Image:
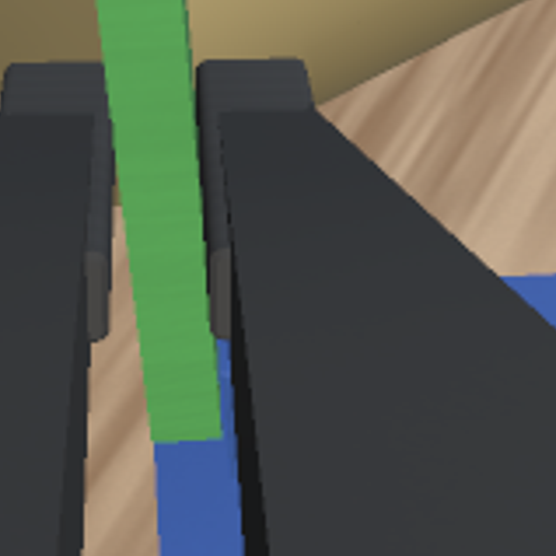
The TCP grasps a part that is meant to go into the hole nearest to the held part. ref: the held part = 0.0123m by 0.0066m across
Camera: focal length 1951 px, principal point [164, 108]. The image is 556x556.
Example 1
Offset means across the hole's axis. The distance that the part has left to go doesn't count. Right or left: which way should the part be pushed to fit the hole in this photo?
It should be pushed to the right.

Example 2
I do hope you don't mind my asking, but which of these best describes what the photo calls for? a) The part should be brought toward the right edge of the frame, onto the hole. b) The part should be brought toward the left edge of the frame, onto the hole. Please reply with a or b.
a

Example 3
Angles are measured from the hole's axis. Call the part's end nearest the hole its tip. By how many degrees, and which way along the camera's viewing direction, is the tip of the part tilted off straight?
4° away from the camera

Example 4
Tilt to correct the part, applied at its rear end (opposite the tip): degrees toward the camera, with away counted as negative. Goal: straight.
-4°

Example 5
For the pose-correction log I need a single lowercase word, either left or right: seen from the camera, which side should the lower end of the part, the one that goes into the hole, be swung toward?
left

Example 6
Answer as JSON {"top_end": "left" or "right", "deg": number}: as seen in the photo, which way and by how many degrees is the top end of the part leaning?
{"top_end": "left", "deg": 2}

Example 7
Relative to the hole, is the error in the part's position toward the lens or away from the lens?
Toward the lens

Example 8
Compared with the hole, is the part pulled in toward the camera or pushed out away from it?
Pulled in
